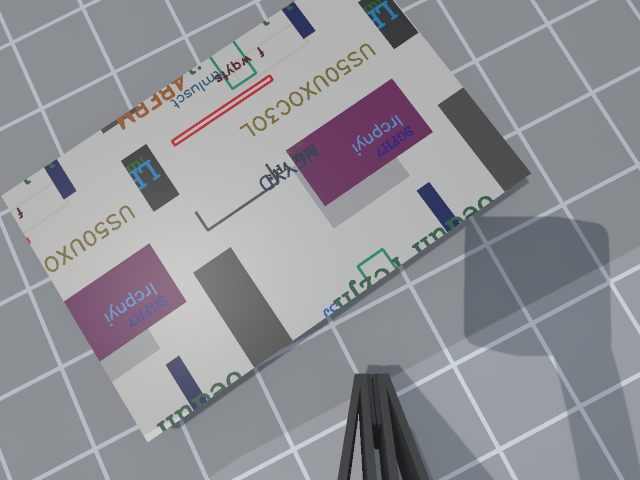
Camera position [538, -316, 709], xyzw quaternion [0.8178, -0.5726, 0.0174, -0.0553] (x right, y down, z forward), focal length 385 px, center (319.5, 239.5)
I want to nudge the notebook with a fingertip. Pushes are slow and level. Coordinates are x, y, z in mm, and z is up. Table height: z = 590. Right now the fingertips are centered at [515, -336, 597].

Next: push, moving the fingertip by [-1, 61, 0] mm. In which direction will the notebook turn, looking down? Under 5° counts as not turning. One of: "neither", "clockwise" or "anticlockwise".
clockwise

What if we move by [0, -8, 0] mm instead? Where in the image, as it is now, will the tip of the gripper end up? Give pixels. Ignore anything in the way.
[398, 398]

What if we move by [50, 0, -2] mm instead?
[426, 221]
